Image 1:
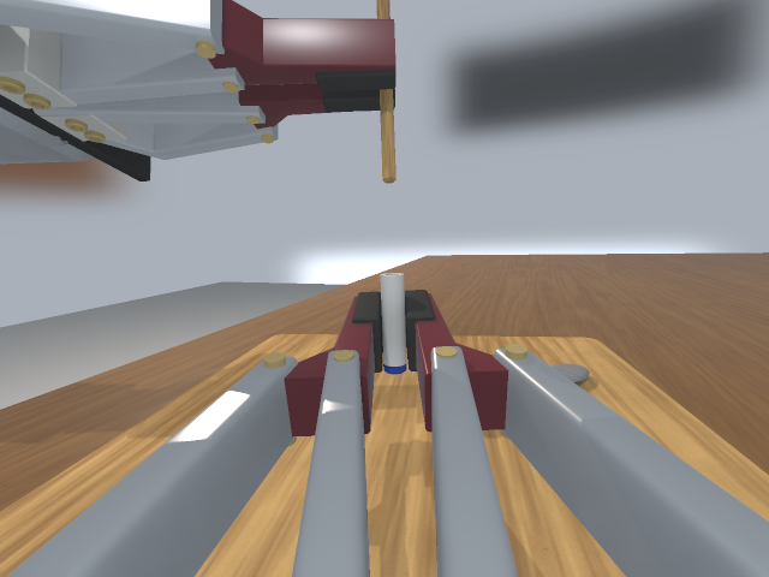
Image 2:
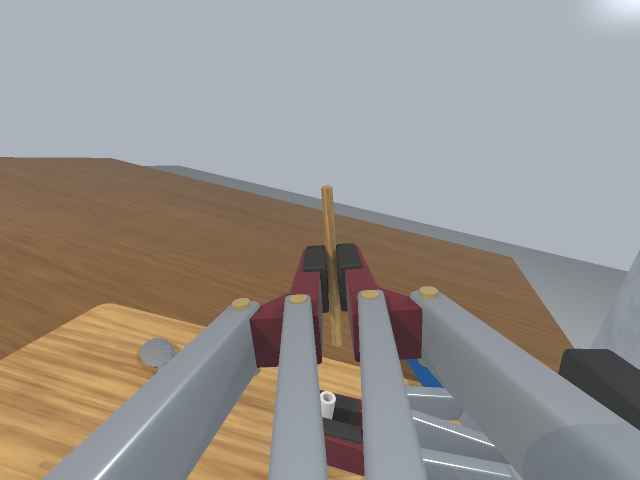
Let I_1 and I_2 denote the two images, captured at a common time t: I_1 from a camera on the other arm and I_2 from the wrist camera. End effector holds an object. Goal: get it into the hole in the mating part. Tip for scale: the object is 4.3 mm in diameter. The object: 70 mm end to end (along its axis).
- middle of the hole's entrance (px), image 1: [392, 274]
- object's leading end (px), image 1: [389, 181]
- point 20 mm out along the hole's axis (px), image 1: [390, 211]
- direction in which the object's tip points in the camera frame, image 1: [0.03, 1.00, -0.08]
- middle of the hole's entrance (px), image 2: [327, 397]
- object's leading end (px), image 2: [337, 345]
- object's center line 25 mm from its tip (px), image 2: [333, 294]
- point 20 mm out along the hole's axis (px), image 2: [334, 361]
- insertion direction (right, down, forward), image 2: [-0.14, 0.95, 0.29]
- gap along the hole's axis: 0.0289 m
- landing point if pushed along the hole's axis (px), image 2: [327, 397]
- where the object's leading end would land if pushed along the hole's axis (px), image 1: [392, 274]
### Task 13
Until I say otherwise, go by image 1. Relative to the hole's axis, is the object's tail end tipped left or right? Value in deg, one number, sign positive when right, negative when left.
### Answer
0
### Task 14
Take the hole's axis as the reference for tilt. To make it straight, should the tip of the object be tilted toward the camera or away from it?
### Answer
The tip should be tilted 12° away from the camera.
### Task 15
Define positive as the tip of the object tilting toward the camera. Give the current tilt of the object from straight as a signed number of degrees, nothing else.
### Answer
12
